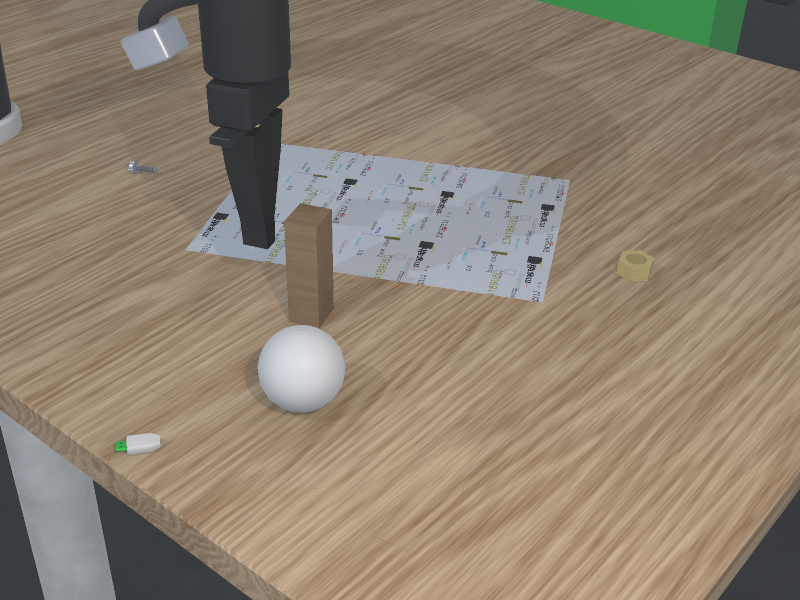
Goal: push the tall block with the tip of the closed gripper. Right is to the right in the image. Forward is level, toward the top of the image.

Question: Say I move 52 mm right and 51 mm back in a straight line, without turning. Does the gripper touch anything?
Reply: Yes
